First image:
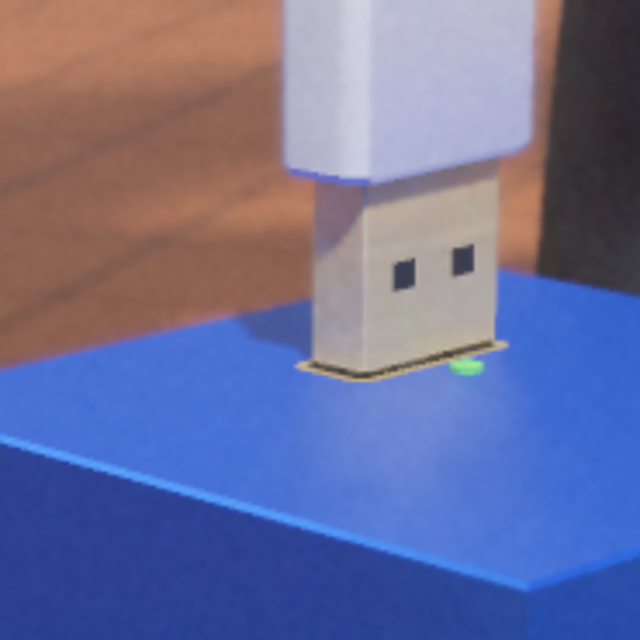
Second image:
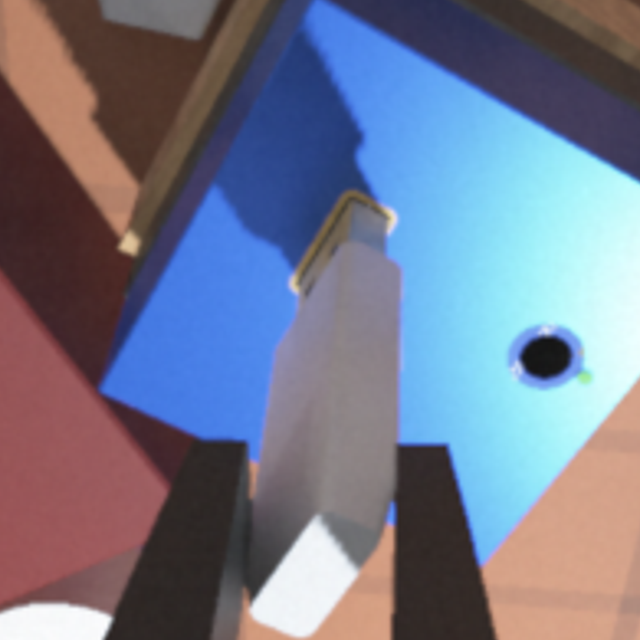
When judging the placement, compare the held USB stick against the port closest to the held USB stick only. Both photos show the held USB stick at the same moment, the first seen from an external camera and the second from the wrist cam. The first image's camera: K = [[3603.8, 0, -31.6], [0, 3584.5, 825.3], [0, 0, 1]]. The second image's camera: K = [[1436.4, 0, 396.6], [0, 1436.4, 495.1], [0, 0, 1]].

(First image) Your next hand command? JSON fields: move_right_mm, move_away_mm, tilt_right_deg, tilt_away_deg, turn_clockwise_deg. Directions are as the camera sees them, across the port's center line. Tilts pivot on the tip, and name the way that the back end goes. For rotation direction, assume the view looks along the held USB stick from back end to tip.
{"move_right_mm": -0.1, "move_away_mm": 0.0, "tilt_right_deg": 0, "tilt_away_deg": 0, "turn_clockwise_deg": 0}
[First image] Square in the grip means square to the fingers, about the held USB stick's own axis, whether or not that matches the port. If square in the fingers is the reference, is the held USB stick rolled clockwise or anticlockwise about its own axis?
clockwise
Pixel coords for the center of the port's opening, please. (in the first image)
(402, 355)
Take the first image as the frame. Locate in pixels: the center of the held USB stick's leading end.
(404, 352)
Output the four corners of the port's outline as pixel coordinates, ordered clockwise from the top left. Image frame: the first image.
(302, 366), (441, 332), (501, 345), (361, 380)
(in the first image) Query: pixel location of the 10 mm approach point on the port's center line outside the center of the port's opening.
(405, 196)
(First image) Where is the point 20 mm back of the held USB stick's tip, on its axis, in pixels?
(409, 28)
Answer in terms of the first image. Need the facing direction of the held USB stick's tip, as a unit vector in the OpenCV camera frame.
[0.03, 0.93, 0.37]
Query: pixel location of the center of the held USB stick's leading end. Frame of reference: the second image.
(343, 252)
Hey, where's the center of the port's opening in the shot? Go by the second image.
(342, 251)
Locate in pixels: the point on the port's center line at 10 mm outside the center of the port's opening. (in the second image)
(338, 299)
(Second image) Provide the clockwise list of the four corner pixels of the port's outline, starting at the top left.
(350, 194), (392, 216), (334, 305), (294, 285)
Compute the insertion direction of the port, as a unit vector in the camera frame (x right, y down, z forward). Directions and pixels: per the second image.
[0.01, -0.62, 0.79]
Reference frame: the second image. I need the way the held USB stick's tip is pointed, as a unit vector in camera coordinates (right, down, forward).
[0.02, -0.63, 0.78]
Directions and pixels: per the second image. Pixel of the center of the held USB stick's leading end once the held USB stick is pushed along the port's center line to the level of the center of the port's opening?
(343, 251)
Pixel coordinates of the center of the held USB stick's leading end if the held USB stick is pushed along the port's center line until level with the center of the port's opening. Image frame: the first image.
(404, 355)
